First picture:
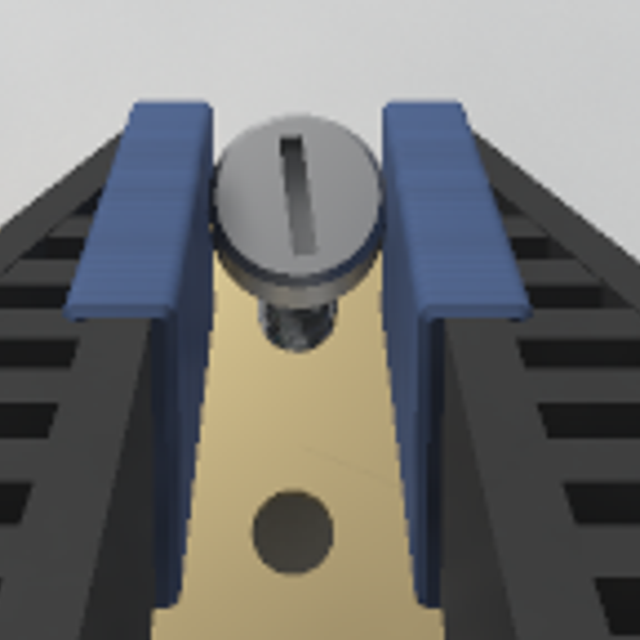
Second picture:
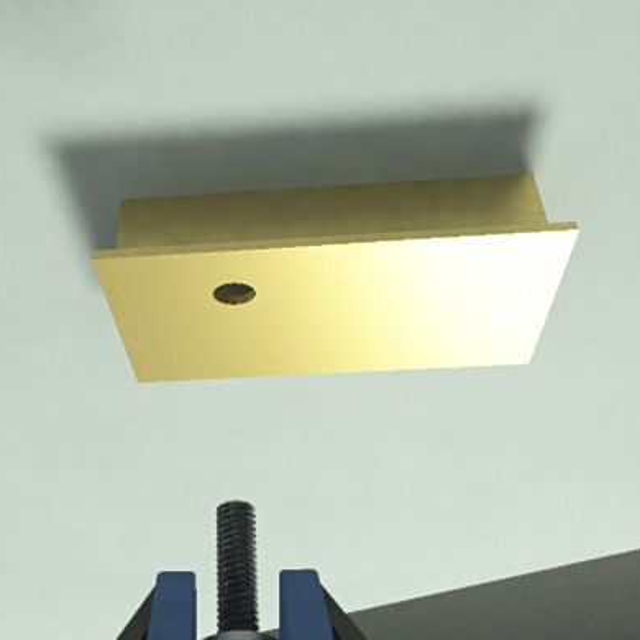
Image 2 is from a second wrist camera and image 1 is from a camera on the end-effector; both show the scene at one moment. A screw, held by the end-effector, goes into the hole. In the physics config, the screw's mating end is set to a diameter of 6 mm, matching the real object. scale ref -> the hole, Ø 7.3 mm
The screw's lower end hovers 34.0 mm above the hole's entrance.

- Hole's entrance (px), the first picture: (292, 531)
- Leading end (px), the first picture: (297, 314)
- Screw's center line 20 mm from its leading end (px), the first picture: (297, 213)
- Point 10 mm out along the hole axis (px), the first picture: (292, 490)
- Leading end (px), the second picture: (235, 508)
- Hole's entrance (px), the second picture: (234, 293)
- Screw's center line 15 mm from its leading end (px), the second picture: (238, 616)
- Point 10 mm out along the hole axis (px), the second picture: (235, 347)
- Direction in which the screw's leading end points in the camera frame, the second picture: [-0.02, -0.67, 0.74]
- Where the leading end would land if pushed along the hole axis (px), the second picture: (232, 306)
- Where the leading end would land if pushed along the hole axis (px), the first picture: (296, 483)
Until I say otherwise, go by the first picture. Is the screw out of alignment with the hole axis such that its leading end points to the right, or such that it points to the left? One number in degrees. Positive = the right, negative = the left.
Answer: 0
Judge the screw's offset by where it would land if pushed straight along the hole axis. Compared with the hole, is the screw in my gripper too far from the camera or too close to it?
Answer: It's too far from the camera.
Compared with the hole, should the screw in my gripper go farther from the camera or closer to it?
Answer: It should go closer to the camera.
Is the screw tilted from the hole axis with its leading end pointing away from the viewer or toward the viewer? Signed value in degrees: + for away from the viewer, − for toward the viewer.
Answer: 8
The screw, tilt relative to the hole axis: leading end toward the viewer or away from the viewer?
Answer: Away
